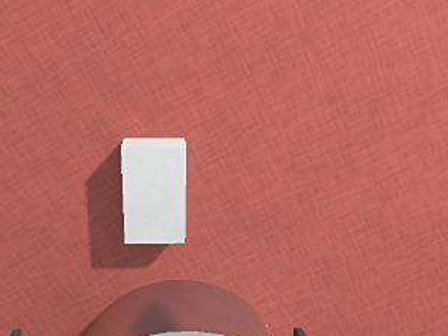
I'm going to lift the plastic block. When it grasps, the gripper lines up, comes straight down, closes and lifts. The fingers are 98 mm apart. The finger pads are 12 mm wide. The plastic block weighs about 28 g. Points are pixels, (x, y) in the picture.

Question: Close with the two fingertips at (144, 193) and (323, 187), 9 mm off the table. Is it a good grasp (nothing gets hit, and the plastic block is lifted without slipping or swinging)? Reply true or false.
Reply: false
